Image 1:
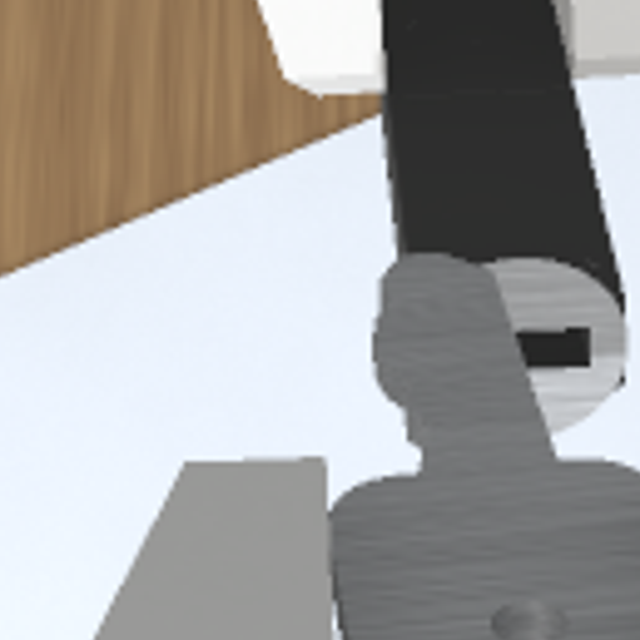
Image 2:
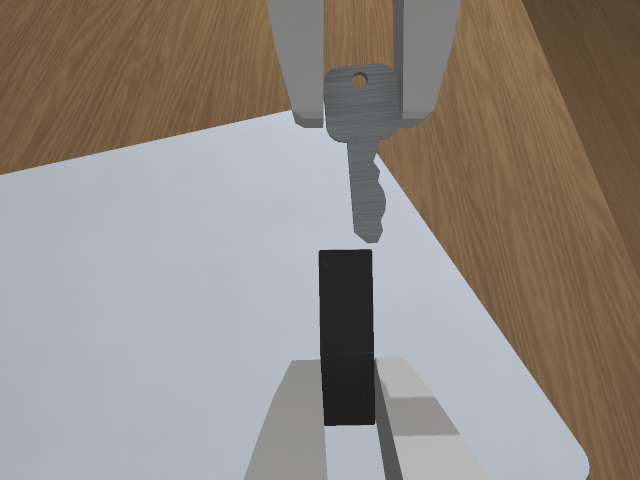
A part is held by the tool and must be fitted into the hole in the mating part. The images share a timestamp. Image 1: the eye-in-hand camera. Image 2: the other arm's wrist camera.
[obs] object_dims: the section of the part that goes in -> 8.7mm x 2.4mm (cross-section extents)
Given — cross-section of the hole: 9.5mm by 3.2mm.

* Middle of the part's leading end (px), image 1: x=419, y=270
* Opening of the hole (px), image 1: x=519, y=350
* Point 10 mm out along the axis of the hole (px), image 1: x=535, y=442
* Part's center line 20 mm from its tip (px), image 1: x=466, y=433
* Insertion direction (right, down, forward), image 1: [-0.05, -0.44, 0.90]
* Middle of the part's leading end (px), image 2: x=372, y=242
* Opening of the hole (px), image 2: x=344, y=249
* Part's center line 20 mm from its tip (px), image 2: x=365, y=165
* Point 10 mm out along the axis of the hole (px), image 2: x=344, y=213
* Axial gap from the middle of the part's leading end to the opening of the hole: 1.7 mm
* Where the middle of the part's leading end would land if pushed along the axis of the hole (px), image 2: x=372, y=249
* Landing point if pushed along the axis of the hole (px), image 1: x=417, y=255
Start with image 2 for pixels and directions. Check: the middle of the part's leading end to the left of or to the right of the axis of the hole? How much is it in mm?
7.3 mm right
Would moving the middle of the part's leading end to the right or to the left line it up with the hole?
Left
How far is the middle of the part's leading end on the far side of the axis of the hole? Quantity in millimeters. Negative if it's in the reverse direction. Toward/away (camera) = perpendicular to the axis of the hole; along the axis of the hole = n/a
-7.4
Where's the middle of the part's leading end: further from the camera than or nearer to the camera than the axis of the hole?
Nearer
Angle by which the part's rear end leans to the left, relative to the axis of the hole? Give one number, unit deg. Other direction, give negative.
3.6
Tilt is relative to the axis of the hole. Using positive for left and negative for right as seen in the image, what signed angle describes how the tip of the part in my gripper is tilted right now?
-3.6°
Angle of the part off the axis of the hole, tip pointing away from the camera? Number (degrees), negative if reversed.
5.6
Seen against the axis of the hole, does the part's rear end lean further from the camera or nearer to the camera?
Nearer
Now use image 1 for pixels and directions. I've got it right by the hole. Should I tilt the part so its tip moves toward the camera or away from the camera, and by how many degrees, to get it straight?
Tip toward the camera, 4.8°
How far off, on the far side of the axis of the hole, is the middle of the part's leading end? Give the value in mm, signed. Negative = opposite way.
-8.7
